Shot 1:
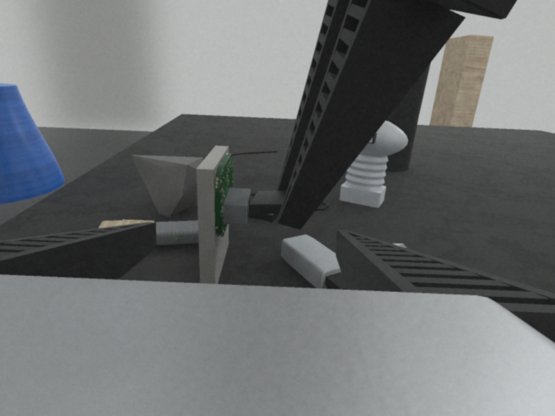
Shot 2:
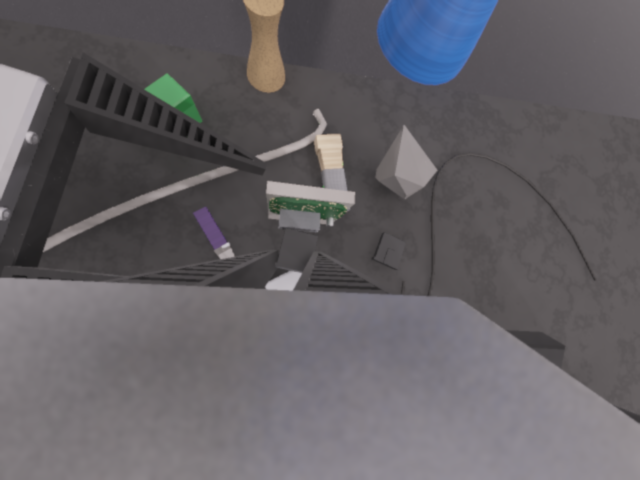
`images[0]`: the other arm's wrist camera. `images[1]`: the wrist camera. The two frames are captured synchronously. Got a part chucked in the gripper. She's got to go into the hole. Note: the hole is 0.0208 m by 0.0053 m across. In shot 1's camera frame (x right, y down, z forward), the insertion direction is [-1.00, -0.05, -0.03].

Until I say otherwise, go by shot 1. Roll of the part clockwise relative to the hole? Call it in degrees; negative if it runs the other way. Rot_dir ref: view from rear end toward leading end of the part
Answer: +0.6

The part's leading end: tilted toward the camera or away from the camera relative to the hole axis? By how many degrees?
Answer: Away, 11.2 degrees

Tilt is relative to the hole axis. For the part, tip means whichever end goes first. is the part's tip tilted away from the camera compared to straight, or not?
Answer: yes

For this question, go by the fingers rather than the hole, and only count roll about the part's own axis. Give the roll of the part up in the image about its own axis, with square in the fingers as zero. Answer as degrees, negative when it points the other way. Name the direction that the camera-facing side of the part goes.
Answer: +13.7

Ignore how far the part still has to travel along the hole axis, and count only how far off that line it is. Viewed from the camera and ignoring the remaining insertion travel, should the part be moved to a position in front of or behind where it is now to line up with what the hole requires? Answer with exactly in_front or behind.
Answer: in_front

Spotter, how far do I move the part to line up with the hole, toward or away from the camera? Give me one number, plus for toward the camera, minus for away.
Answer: +1.2 mm

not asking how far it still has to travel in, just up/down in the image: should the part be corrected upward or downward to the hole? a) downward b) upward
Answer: a

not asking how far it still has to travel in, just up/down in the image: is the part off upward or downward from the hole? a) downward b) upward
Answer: b

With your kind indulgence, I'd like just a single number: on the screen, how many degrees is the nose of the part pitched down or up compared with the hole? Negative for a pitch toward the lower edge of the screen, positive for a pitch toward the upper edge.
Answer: -3.5°
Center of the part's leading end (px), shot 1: (253, 202)
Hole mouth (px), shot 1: (249, 205)
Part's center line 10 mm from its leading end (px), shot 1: (274, 201)
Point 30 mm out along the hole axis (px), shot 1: (311, 208)
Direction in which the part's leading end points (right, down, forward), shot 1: [-0.99, 0.01, 0.16]
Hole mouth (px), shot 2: (298, 229)
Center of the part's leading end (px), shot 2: (301, 232)
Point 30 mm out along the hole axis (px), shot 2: (295, 278)
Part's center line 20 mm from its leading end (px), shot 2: (294, 264)
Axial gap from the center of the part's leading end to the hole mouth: 2.2 mm
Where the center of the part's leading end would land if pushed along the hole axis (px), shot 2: (301, 229)
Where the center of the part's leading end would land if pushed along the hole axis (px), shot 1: (249, 201)
